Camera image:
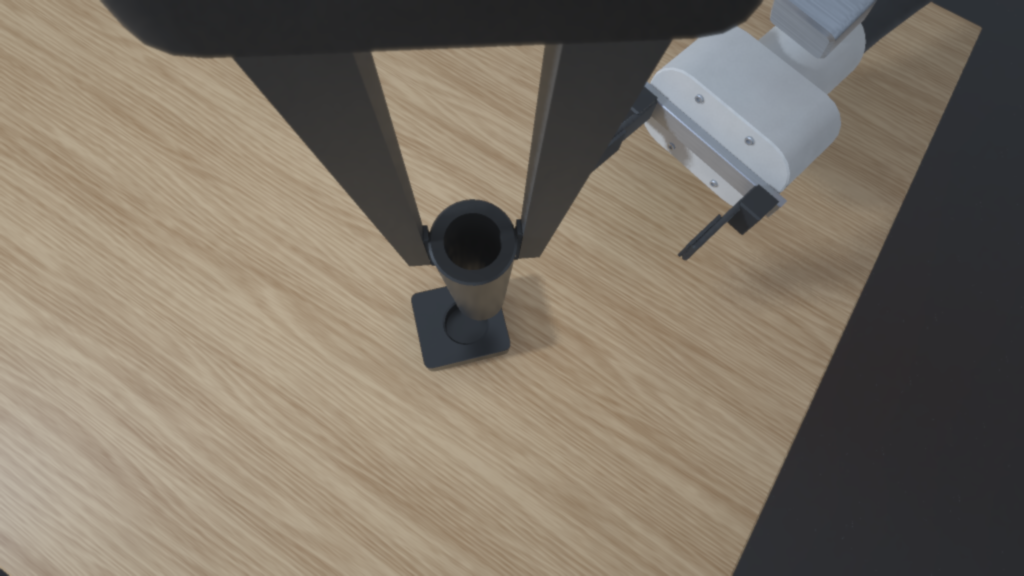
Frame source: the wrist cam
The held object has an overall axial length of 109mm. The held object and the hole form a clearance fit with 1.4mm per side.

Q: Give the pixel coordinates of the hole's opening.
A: (466, 321)
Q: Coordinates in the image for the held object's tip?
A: (480, 295)
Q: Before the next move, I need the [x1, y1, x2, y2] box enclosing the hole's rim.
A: [444, 300, 487, 342]
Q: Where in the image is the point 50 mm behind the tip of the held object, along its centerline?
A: (477, 278)
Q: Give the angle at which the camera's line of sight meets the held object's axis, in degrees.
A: 8°
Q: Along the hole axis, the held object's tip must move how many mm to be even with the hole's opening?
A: Hard to tell when looking along the axis: roughly 47 to 78 mm. A look from the side would settle it.
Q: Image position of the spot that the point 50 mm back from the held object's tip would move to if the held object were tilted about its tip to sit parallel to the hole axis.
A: (478, 261)
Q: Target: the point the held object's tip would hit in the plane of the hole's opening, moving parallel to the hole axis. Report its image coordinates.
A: (481, 325)
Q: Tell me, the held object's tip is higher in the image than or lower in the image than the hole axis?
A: lower
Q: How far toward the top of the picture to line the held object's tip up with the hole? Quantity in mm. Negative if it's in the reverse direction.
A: 2.1
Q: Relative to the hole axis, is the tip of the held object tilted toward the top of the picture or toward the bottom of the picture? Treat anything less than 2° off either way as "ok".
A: up
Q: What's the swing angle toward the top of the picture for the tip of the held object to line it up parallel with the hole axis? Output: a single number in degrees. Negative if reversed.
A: -8
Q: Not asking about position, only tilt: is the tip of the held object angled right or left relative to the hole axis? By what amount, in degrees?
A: 0°
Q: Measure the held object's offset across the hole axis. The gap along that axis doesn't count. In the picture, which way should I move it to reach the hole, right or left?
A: left
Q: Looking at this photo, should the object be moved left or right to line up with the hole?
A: It should be moved left.
